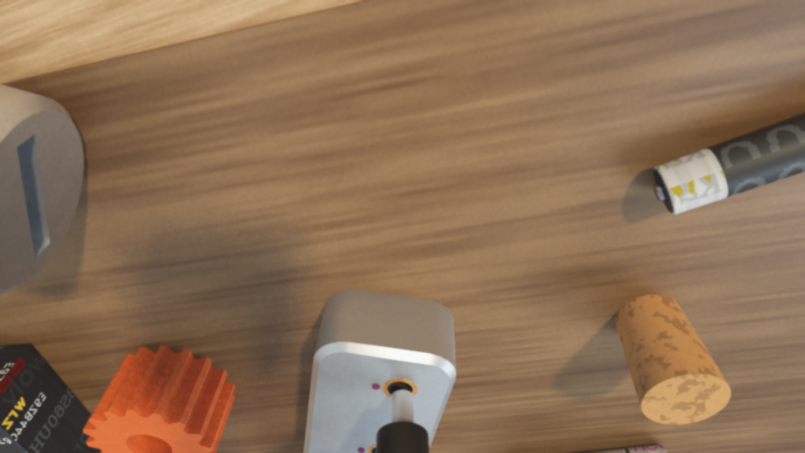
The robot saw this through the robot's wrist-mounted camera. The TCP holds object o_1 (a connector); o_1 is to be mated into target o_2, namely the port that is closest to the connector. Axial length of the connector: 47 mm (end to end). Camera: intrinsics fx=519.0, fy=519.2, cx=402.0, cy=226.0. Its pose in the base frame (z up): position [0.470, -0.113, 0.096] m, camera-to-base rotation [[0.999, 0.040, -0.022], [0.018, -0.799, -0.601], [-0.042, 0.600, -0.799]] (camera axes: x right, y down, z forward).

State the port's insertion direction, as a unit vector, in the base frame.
[0.00, 0.00, -1.00]
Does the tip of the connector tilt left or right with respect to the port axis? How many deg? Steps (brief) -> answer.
Tip at x=402, y=394
10 mm back along its center line: x=402, y=432
If it were straight, that would be at x=400, y=432
The difference has a component of 1.8 px right
At about 4.43 px/mm, that's 1.8 / 4.43 = 0.4 mm
Its rear end leans asin(0.4 / 10) = 2° that way, so its tip points left
=> Left, 2 deg
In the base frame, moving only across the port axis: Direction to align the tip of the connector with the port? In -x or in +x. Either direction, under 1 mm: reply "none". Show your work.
Move right ≈ -0.7 mm, along [1.00, -0.01, 0.00]
Move away from the camera ≈ 0.1 mm, along [-0.01, -1.00, 0.00]
x: -0.7 × 1.0 + 0.1 × -0.01 = -0.7 mm
=> none
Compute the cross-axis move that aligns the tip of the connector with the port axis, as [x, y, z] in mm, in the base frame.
[-0.7, -0.1, 0.0]
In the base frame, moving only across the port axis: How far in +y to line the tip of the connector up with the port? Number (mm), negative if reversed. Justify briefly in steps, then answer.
Move right ≈ -0.7 mm, along [1.00, -0.01, 0.00]
Move away from the camera ≈ 0.1 mm, along [-0.01, -1.00, 0.00]
y: -0.7 × -0.01 + 0.1 × -1.0 = -0.1 mm
=> -0.1
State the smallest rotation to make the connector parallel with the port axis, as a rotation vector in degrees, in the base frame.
[0, -2, 0]
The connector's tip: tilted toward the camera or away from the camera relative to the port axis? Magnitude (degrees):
0 deg
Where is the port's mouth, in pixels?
x=400, y=389
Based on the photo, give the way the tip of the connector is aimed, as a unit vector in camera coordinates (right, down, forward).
[0.00, -0.60, 0.80]
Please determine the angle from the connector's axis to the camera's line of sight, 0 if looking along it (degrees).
55 deg
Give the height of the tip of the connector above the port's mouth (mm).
1.4 mm
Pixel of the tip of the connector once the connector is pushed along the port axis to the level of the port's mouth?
x=402, y=389
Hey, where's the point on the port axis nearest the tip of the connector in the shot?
x=399, y=394
